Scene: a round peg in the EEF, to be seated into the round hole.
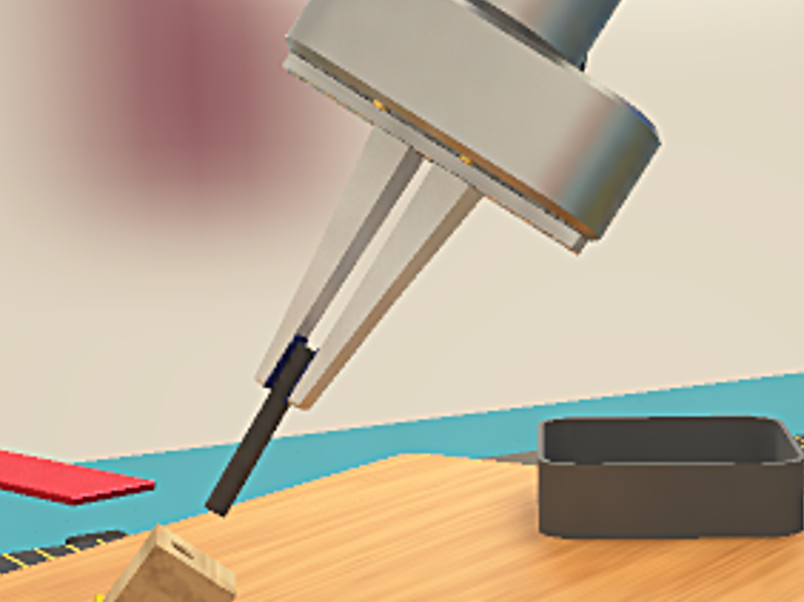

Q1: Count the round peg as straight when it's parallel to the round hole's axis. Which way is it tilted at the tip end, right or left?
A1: right
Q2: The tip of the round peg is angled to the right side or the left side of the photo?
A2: It is angled to the right side.
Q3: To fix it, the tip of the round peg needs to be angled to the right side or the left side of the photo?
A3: It needs to be angled to the left side.
